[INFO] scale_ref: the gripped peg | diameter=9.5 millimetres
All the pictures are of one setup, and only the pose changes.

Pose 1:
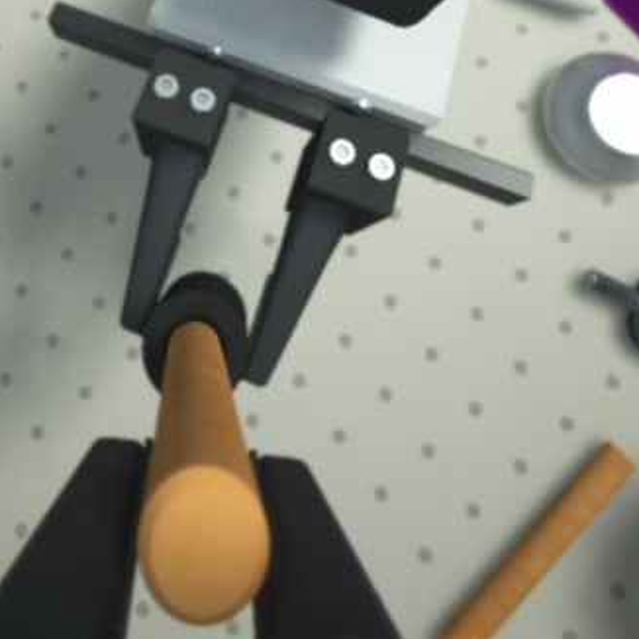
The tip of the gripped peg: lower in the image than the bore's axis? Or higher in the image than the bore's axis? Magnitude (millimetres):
0.1 mm higher
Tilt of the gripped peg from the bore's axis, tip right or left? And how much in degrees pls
4° left
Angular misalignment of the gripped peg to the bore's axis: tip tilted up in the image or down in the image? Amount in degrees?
5° down
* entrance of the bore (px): (194, 348)
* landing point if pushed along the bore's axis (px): (194, 348)

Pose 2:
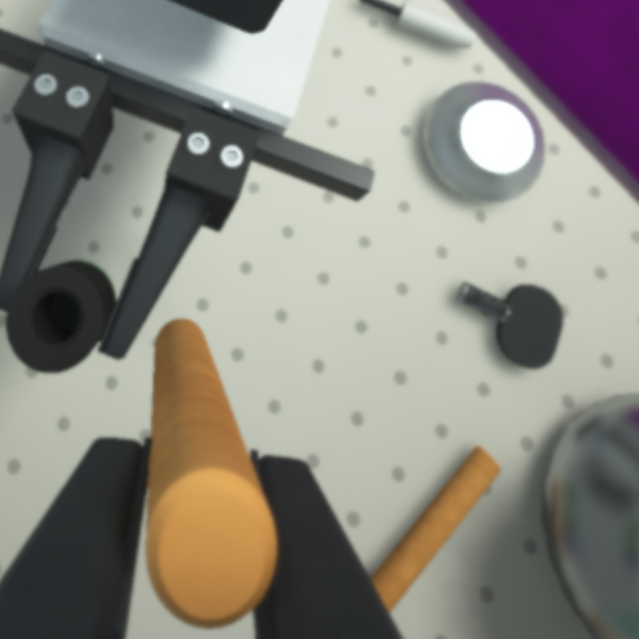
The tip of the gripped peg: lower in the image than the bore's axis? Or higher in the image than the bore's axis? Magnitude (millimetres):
2.9 mm lower
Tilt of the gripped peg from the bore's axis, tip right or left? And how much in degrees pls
3° left
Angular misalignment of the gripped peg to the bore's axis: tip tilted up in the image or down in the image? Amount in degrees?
0°
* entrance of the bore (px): (54, 318)
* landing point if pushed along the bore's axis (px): (181, 334)

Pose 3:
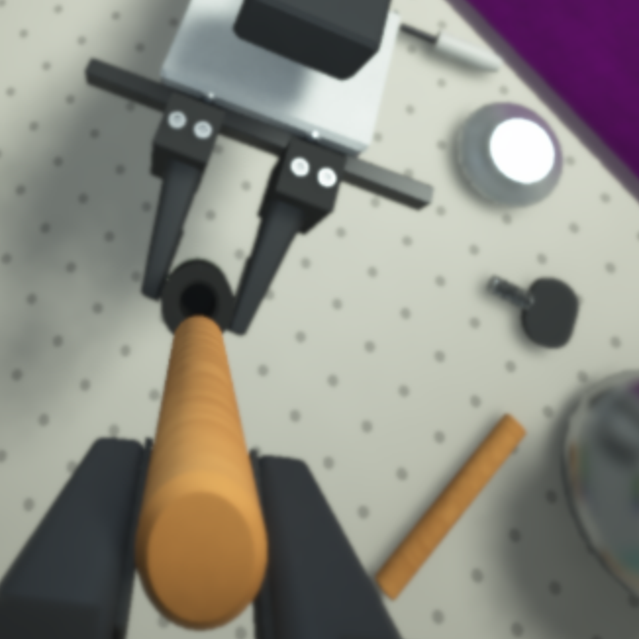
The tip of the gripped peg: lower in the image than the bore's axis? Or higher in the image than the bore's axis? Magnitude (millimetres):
0.0 mm
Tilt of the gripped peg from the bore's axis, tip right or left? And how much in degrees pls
0°
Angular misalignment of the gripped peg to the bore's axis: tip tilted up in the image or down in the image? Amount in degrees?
0°
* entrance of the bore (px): (197, 303)
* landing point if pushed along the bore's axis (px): (197, 303)

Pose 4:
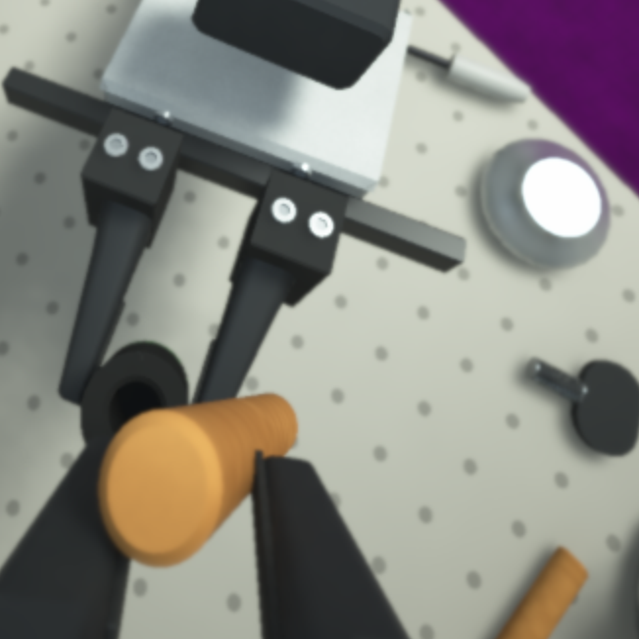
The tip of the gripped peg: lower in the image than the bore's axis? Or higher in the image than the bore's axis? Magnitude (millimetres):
1.1 mm lower
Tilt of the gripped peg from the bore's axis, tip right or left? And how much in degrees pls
12° right
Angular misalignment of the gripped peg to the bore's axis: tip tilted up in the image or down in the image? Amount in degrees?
7° down
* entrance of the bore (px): (134, 413)
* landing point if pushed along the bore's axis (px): (268, 419)

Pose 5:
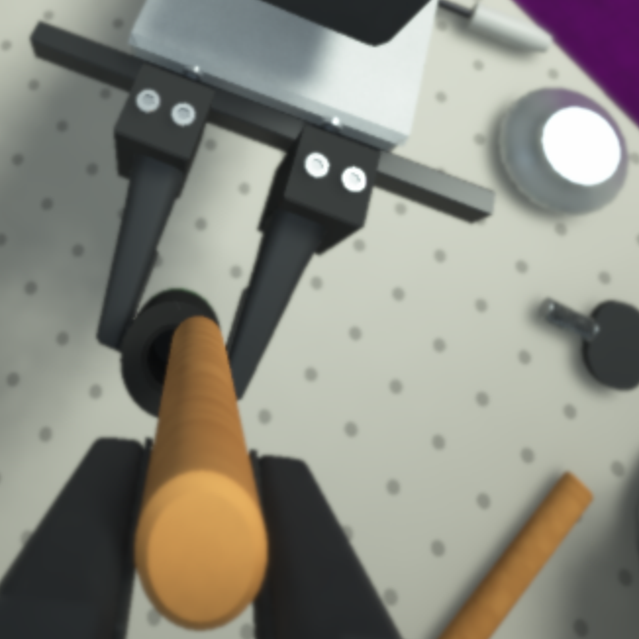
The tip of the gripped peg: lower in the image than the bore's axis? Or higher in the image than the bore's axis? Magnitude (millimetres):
3.0 mm higher
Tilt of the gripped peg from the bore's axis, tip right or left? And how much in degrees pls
0°
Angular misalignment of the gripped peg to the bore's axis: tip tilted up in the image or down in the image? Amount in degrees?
0°
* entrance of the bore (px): (173, 359)
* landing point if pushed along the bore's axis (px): (198, 341)

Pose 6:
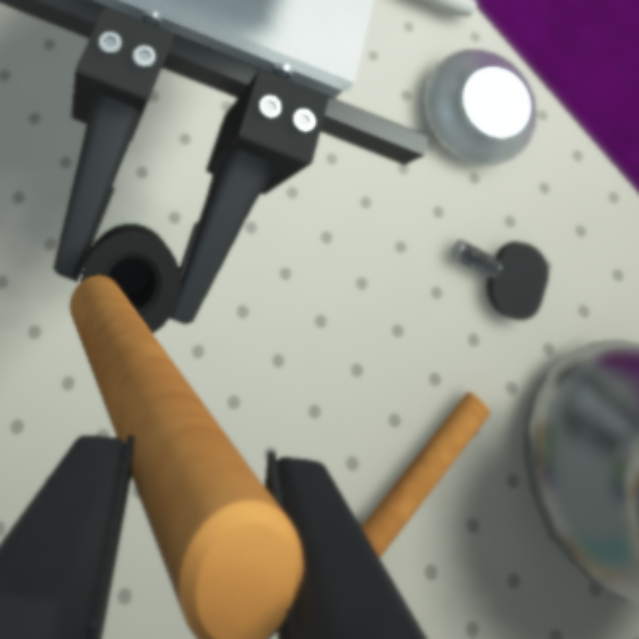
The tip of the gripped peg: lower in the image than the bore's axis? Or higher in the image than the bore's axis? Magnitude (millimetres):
1.7 mm lower
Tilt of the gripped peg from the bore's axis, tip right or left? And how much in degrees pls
10° left
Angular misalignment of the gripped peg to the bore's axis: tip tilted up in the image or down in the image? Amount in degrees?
4° up
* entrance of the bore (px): (131, 284)
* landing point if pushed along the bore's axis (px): (96, 295)

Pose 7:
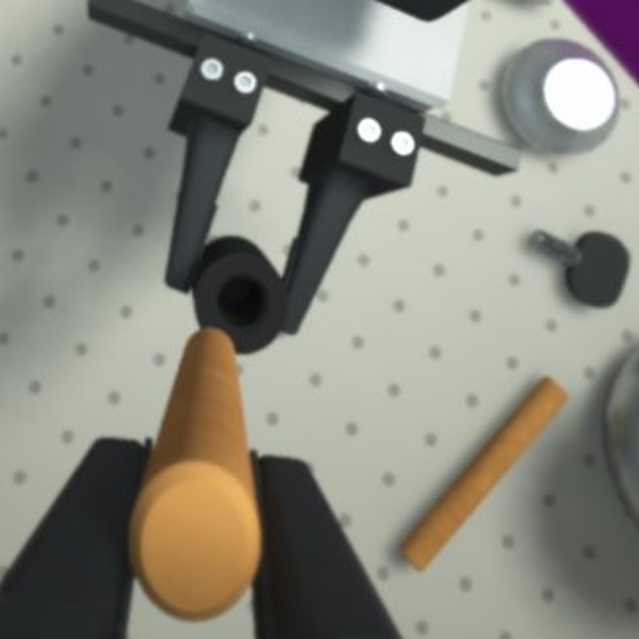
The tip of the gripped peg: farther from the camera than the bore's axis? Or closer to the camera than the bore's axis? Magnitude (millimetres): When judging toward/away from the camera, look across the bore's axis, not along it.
2.6 mm farther
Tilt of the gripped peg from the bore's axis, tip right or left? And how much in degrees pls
2° right
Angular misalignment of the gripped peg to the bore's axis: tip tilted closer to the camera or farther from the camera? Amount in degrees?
10° farther
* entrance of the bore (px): (241, 303)
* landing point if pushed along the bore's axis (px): (204, 330)

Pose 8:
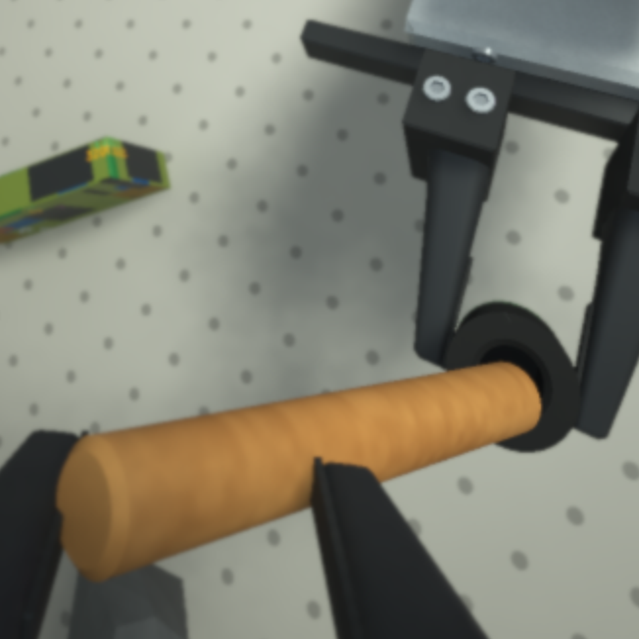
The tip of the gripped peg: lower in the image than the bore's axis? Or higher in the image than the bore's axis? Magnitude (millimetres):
1.6 mm lower
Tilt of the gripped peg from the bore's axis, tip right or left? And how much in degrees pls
24° right
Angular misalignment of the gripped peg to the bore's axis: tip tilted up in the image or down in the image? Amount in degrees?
2° down
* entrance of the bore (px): (510, 380)
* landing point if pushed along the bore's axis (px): (510, 391)
